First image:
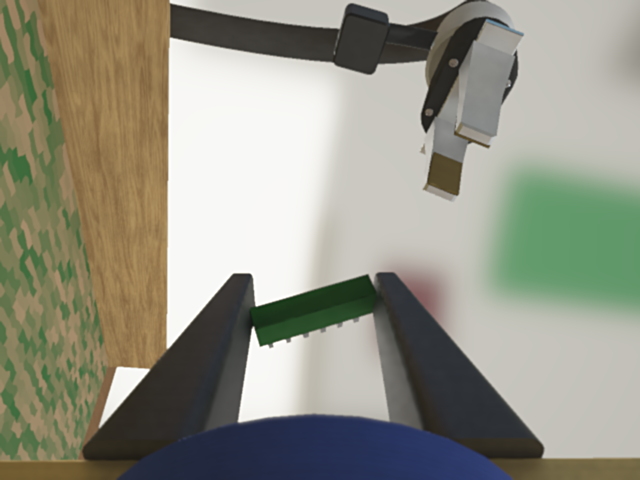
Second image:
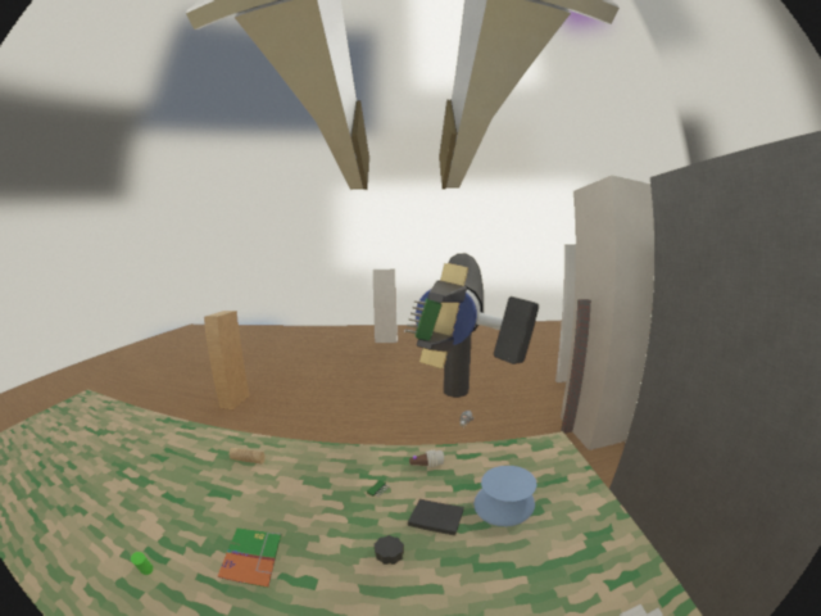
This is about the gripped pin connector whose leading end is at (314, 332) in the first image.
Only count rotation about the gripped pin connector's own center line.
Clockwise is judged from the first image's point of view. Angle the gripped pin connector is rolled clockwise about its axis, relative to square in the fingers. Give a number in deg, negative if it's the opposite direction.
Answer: -17.7
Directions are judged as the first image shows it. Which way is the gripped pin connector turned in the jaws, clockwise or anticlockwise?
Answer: Anticlockwise
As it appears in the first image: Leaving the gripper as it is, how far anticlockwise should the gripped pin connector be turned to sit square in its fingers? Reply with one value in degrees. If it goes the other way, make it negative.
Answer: -17.7
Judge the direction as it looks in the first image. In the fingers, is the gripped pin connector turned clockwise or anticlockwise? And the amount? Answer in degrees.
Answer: Anticlockwise, 17.7°
